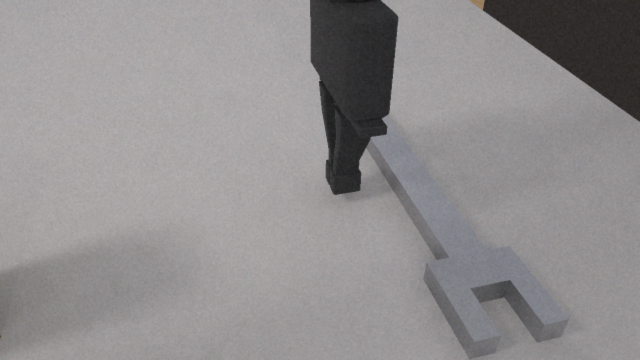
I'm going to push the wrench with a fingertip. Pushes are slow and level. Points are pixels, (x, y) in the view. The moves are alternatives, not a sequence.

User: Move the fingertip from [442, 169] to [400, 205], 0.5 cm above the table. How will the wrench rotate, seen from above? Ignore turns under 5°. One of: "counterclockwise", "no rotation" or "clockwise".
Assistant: no rotation

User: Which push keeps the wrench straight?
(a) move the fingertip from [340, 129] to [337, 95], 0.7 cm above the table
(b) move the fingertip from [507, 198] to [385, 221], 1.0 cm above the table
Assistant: (a)

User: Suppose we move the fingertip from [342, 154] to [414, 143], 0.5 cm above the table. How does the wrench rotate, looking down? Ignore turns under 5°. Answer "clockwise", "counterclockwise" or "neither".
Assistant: clockwise

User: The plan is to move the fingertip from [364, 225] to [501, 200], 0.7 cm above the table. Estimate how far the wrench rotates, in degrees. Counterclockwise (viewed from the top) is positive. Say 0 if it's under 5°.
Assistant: 26

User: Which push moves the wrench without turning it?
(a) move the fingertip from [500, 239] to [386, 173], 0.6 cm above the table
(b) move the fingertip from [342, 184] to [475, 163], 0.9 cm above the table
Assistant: (a)

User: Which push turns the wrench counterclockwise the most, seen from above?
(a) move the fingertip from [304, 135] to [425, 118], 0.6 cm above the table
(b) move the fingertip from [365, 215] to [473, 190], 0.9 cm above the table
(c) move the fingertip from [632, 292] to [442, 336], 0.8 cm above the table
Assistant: (b)
